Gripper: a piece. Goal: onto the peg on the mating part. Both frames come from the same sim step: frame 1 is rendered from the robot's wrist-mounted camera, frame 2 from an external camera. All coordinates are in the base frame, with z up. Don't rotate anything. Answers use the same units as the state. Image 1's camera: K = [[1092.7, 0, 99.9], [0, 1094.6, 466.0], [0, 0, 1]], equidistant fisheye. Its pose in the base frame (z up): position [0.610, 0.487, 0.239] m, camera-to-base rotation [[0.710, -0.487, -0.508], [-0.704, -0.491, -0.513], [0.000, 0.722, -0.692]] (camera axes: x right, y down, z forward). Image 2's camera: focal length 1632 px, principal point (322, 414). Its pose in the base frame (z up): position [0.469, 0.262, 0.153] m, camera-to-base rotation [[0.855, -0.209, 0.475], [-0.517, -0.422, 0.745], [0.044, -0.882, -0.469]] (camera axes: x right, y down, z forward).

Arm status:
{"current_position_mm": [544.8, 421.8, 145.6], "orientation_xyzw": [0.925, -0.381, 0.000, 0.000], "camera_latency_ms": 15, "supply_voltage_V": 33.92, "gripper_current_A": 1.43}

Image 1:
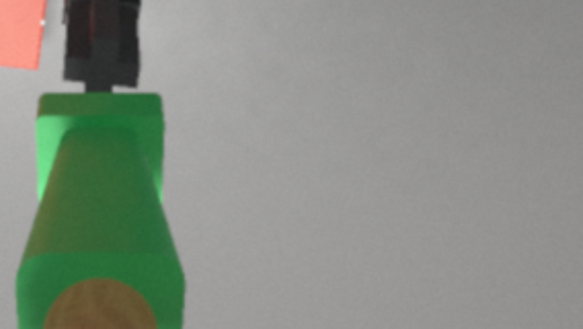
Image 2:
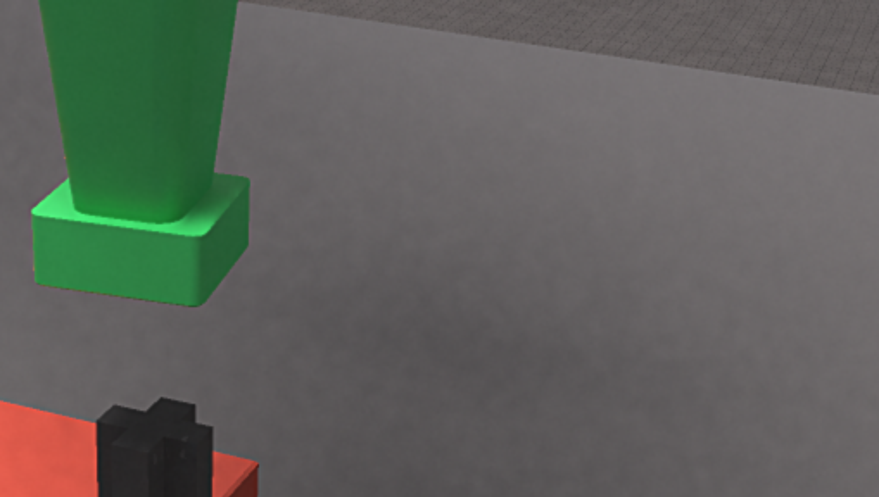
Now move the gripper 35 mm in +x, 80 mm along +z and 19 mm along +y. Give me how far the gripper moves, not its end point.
[35.0, 19.0, 80.0]
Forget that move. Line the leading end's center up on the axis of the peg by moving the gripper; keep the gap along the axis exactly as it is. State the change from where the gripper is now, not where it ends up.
[2.0, 1.7, 0.0]
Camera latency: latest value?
15 ms
